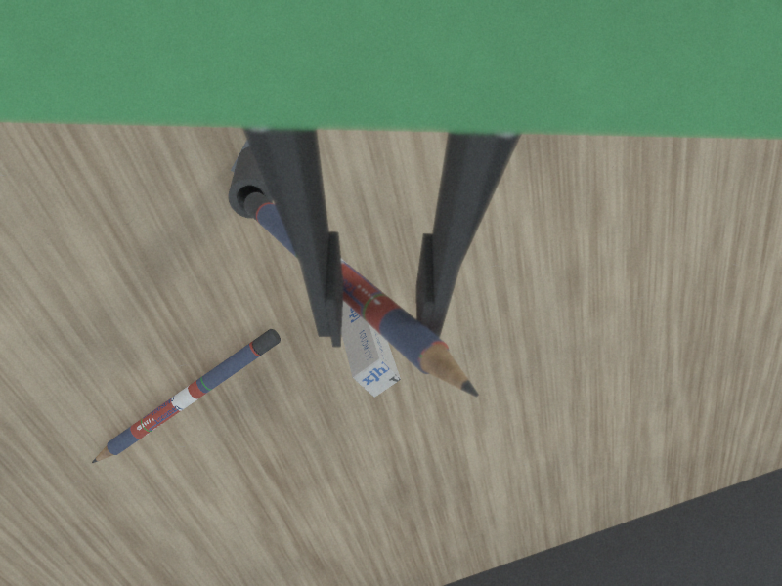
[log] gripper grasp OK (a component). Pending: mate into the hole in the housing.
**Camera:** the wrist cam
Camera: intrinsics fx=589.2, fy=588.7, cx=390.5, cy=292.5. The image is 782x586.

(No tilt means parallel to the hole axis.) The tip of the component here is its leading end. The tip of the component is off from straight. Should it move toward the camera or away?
toward

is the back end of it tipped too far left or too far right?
right

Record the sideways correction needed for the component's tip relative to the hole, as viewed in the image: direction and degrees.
Right, 23°

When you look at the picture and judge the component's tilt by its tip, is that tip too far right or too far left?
The tip is too far left.

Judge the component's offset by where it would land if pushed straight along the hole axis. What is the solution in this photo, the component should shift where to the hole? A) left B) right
A

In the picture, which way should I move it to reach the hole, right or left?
left

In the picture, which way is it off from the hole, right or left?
right
